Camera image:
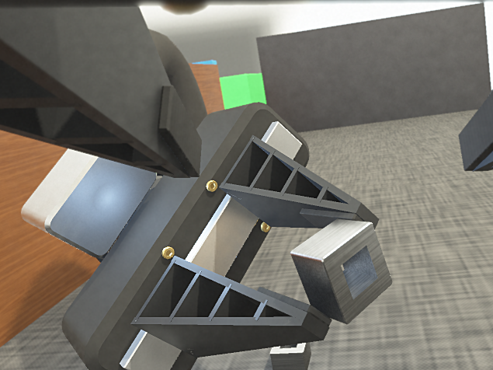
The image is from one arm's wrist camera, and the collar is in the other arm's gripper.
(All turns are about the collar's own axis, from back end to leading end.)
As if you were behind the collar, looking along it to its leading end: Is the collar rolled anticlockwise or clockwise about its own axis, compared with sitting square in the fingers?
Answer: Anticlockwise
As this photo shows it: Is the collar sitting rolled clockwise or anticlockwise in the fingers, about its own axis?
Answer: Clockwise
